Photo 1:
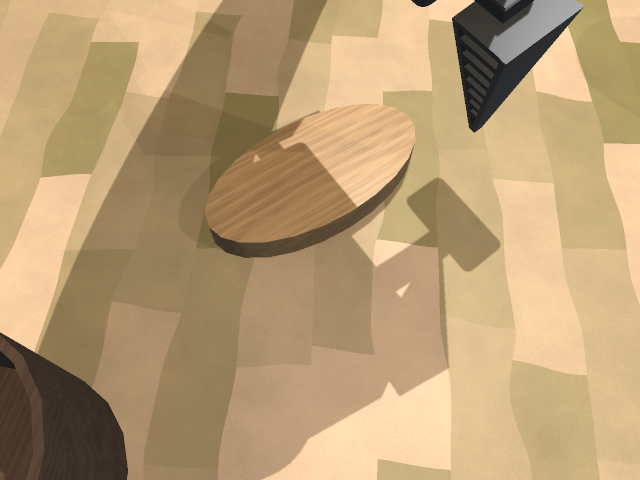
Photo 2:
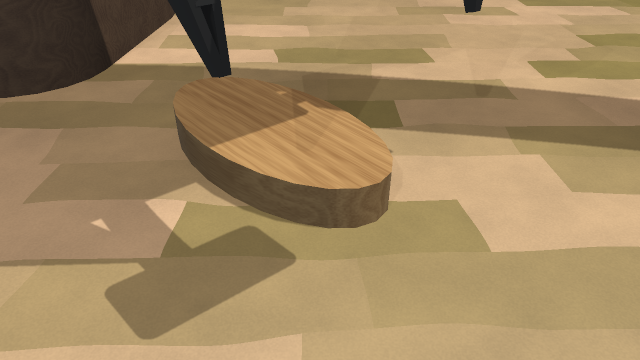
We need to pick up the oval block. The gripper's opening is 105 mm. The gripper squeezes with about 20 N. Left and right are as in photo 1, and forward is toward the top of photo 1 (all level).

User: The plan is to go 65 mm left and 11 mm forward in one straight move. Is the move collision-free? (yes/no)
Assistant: yes
